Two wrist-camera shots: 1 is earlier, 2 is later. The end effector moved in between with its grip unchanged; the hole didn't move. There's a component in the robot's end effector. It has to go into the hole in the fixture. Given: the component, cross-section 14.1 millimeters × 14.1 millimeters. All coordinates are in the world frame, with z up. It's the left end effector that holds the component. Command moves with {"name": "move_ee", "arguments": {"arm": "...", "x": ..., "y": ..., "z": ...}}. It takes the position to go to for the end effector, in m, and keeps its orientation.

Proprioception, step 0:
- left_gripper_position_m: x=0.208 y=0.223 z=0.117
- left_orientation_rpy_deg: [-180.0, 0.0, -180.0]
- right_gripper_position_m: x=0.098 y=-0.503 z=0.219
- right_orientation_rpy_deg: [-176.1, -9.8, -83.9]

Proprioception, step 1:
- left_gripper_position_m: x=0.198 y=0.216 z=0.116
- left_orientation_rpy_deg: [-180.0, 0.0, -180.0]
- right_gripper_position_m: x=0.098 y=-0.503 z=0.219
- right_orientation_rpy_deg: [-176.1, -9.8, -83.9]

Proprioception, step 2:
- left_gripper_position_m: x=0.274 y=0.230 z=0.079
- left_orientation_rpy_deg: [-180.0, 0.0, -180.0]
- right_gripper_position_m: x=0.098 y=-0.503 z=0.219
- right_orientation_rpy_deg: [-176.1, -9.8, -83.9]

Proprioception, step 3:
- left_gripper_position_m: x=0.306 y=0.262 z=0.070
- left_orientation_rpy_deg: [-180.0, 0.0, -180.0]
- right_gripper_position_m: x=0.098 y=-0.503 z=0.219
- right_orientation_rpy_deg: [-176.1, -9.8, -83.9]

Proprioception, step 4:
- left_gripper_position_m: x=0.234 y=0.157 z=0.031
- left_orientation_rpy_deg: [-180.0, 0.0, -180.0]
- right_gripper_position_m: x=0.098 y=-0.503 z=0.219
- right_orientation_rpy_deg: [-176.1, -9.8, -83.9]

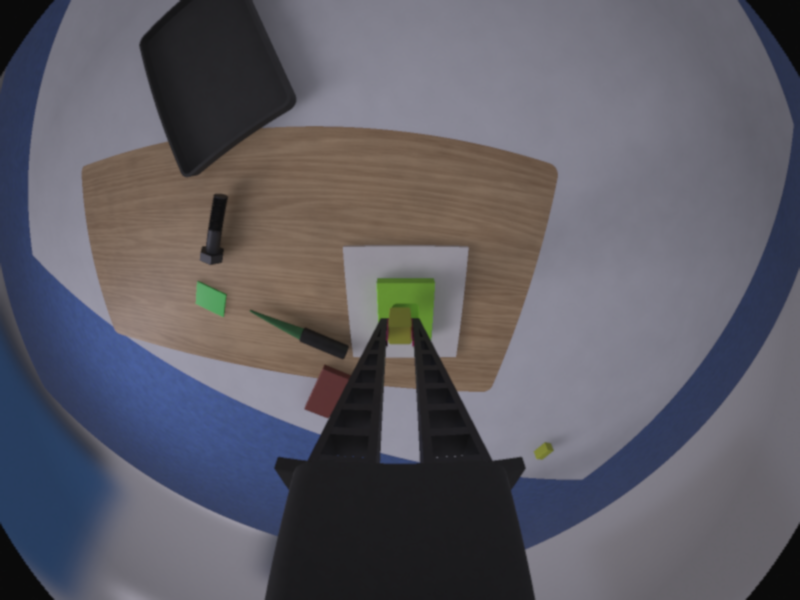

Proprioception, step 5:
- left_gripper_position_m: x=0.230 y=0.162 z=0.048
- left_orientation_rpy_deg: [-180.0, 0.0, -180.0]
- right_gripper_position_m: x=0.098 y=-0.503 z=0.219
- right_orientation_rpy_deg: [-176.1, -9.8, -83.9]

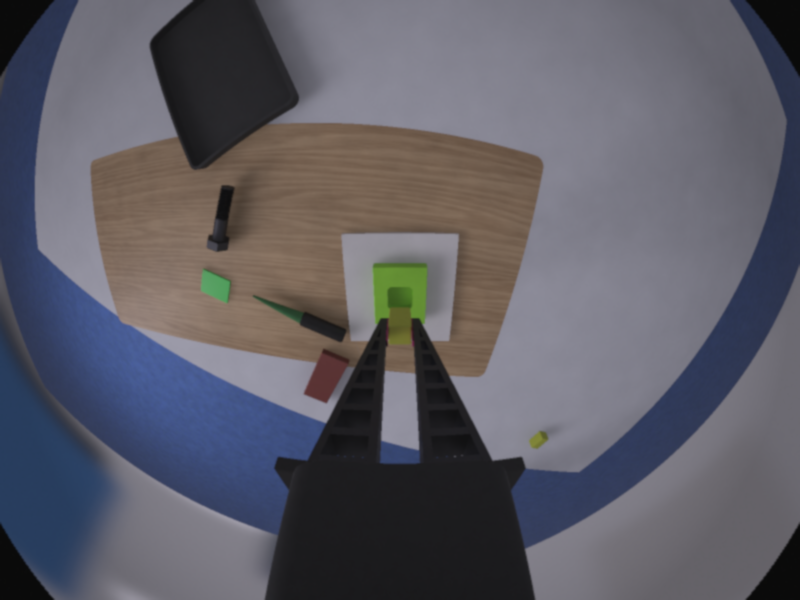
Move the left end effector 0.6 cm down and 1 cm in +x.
{"name": "move_ee", "arguments": {"arm": "left", "x": 0.240, "y": 0.162, "z": 0.042}}
